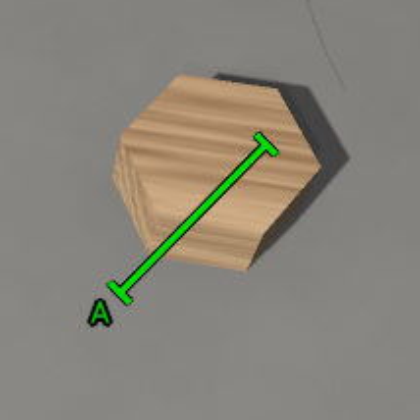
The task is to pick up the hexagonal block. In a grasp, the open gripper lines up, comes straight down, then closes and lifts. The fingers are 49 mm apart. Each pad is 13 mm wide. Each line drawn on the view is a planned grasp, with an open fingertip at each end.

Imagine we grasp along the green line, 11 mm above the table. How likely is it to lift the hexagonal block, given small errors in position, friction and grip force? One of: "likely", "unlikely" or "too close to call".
unlikely
